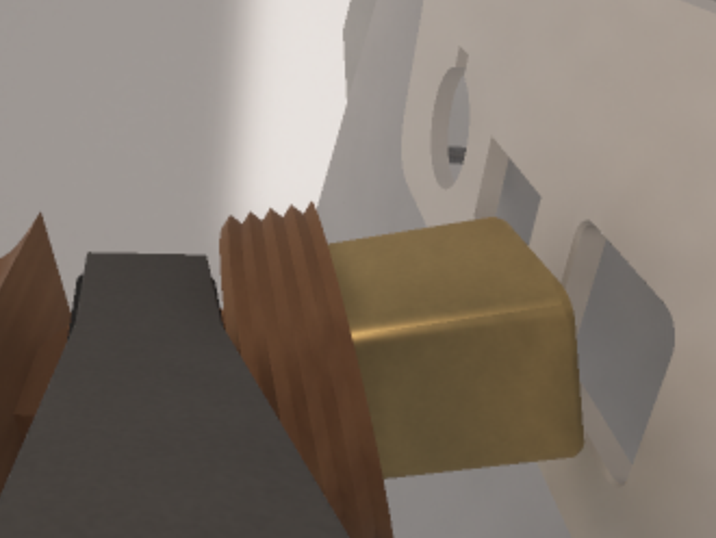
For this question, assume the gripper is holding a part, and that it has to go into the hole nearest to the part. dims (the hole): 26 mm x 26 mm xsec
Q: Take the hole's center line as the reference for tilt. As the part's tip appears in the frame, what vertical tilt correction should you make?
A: Tip tilted down
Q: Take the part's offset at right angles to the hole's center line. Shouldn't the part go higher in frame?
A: No
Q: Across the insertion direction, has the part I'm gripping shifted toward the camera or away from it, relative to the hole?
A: It has shifted away from the camera.
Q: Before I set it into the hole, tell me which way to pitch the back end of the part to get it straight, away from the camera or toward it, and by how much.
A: Toward the camera by 6°
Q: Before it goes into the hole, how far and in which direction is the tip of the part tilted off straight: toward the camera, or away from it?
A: 6° toward the camera
